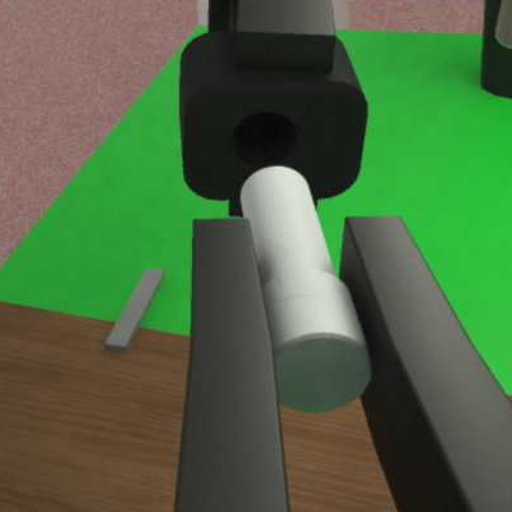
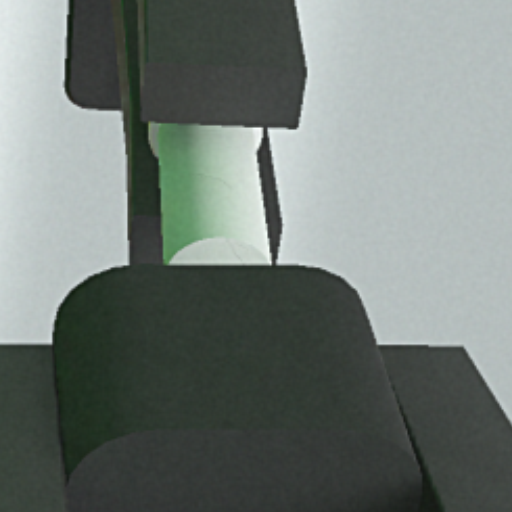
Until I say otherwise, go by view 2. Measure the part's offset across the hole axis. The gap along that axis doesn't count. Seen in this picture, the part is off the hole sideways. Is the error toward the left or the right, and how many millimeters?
Toward the right, 4.4 mm
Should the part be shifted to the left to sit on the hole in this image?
Yes
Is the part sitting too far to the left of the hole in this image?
No
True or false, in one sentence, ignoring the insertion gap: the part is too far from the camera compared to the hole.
True, it is too far from the camera.
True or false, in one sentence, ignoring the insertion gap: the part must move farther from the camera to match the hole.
False, it must not move farther from the camera.
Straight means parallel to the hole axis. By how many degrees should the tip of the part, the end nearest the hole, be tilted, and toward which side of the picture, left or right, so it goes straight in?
5° to the right
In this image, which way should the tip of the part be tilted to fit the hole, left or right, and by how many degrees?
Right, 5 degrees
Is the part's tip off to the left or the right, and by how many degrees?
The left, 5°
